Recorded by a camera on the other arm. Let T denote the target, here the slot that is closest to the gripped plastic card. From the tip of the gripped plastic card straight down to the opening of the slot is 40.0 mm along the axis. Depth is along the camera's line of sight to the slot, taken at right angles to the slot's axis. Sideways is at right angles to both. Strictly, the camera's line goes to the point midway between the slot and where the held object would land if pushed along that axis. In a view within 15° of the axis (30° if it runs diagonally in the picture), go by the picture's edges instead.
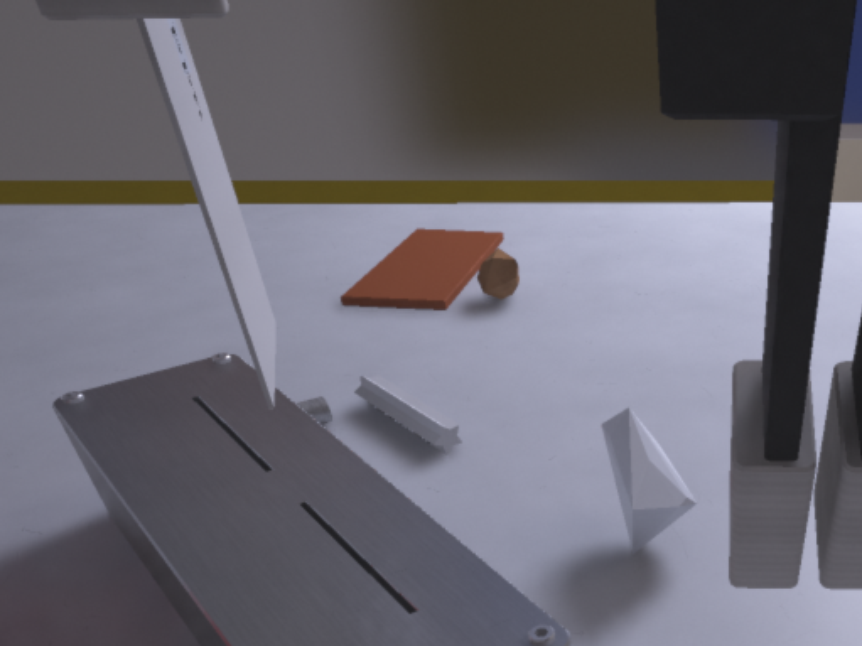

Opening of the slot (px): (353, 552)
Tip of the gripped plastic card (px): (273, 362)
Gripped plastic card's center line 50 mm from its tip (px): (179, 74)
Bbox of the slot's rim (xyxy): [299, 502, 415, 612]
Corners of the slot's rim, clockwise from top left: (299, 504), (306, 502), (415, 608), (408, 612)
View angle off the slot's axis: 56°
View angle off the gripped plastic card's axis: 73°
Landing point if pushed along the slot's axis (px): (326, 522)
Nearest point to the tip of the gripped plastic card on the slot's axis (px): (300, 387)
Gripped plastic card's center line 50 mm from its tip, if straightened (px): (178, 77)

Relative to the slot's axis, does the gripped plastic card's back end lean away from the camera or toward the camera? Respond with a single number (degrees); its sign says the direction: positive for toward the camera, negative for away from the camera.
-5

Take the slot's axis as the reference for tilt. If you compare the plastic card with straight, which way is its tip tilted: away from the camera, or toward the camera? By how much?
Toward the camera, 5 degrees

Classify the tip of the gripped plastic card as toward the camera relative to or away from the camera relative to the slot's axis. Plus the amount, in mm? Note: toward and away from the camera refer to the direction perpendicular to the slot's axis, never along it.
Away, 15 mm

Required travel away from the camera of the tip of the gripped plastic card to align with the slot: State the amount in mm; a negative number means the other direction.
-15

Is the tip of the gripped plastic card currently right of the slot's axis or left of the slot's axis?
Left

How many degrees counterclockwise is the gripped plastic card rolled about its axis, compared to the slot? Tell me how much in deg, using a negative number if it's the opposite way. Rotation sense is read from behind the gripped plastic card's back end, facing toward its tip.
-21
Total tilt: 5°
